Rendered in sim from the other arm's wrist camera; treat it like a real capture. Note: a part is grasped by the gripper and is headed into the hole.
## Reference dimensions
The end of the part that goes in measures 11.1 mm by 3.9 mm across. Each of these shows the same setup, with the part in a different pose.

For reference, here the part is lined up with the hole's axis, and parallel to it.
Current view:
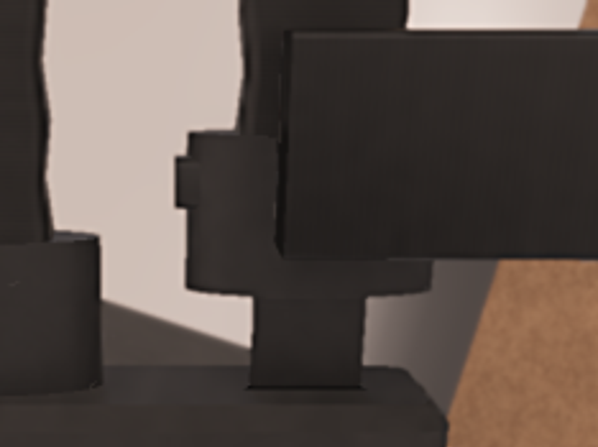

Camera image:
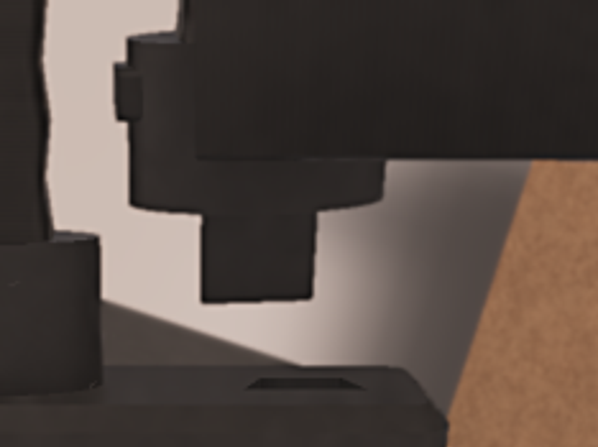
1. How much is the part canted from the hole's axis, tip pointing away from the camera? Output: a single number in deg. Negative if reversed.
+7

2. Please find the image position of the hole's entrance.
(303, 383)

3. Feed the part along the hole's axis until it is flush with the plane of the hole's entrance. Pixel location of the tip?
(250, 384)
